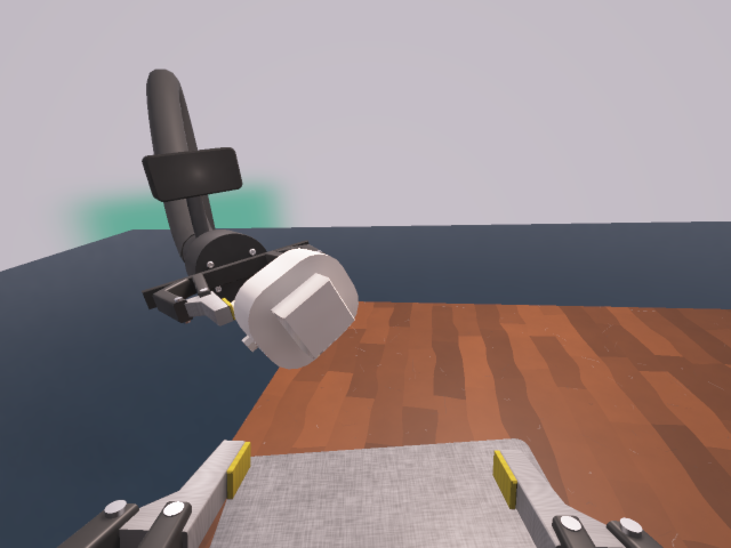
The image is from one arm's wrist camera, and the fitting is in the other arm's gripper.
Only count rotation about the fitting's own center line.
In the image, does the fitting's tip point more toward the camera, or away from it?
toward

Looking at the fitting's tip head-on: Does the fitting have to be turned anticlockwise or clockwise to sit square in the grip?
clockwise

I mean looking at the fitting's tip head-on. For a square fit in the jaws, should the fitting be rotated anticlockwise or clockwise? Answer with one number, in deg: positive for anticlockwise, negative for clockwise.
-19.7
